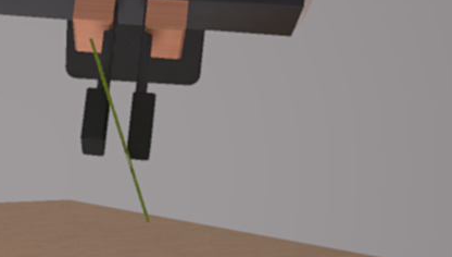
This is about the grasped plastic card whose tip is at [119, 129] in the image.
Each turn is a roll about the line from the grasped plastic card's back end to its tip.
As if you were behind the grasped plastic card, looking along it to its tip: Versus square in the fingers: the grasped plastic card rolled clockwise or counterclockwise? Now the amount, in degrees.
Clockwise, 23 degrees
